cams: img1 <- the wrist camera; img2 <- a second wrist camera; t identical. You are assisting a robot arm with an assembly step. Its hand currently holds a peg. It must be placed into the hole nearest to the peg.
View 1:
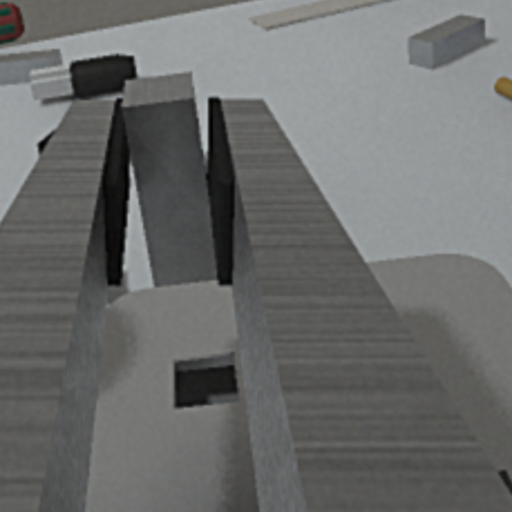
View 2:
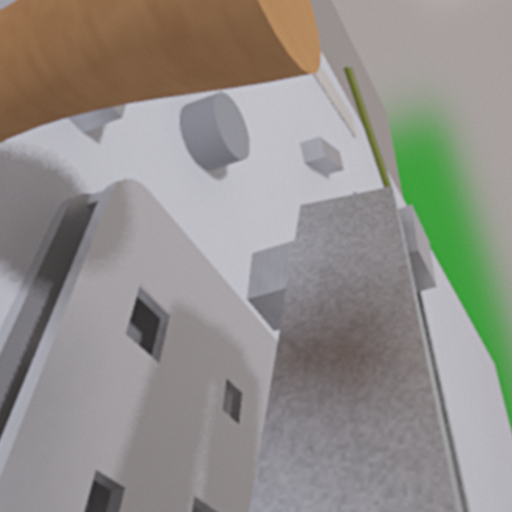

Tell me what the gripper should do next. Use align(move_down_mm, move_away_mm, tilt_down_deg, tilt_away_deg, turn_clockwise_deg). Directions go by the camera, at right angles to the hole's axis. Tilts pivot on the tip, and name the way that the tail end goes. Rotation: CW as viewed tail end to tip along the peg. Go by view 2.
align(0.0, 0.0, 0, 0, 0)
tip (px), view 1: (186, 263)
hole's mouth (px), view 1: (204, 379)
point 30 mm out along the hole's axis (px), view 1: (179, 221)
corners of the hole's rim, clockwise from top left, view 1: (173, 360), (233, 353), (239, 400), (174, 407)
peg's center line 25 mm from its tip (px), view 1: (162, 116)
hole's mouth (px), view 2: (150, 323)
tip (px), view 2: (262, 291)
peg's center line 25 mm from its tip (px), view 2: (399, 252)
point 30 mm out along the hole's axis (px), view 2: (302, 280)
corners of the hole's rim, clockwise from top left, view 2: (141, 285), (171, 315), (160, 363), (127, 333)
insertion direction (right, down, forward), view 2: [-0.93, 0.30, 0.20]
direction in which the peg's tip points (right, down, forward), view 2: [-0.93, 0.30, 0.20]
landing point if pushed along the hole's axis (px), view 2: (150, 323)
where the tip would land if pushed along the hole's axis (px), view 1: (205, 379)
